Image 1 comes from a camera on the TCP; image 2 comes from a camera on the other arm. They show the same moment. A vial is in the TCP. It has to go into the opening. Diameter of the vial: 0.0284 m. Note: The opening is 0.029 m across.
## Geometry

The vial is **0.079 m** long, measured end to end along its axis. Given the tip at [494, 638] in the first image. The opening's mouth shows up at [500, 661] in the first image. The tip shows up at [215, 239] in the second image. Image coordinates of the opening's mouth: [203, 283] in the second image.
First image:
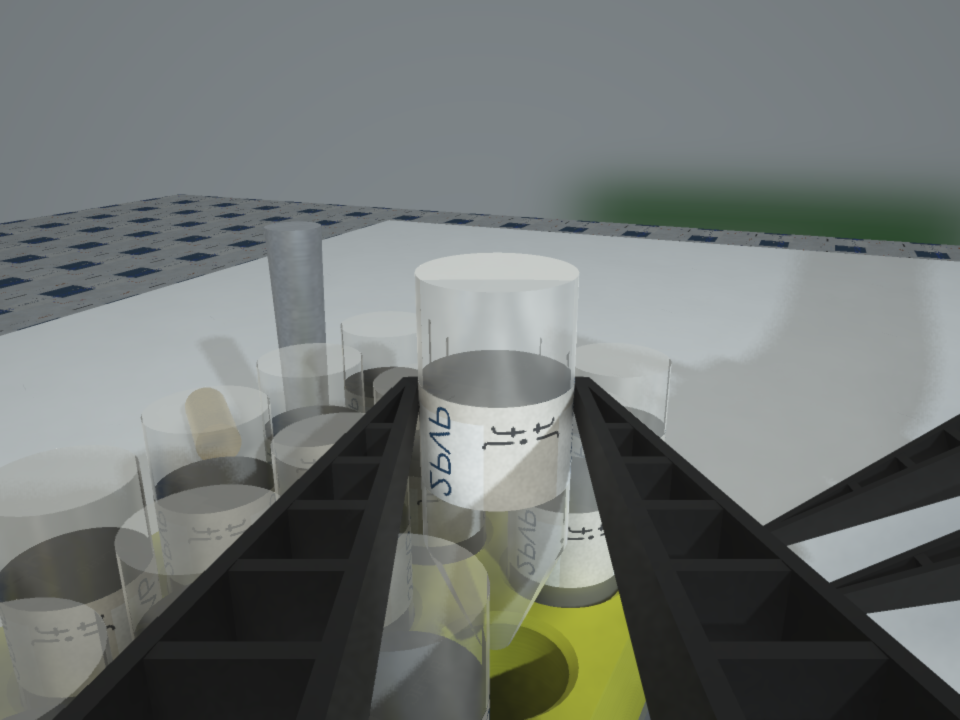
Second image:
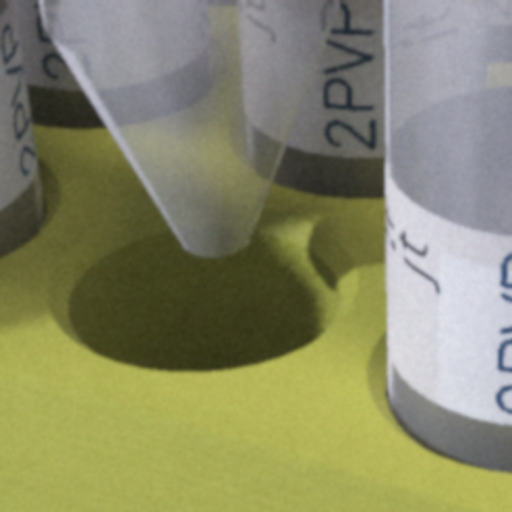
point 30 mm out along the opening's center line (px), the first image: [501, 537]
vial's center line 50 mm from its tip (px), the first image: [495, 420]
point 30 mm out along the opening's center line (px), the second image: [179, 11]
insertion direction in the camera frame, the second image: [0.00, 0.74, 0.68]
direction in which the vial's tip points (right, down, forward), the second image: [0.02, 0.74, 0.67]
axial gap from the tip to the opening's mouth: 4.7 mm
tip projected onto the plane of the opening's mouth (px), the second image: [219, 277]
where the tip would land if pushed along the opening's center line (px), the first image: [494, 656]

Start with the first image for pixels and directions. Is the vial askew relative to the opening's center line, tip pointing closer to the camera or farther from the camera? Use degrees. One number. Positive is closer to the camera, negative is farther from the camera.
-1

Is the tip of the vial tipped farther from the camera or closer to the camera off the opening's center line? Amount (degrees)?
farther, 1°

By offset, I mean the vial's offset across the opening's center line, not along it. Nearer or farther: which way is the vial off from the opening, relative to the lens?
Farther

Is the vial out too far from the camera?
Yes

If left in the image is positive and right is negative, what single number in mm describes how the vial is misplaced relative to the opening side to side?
+1.1 mm
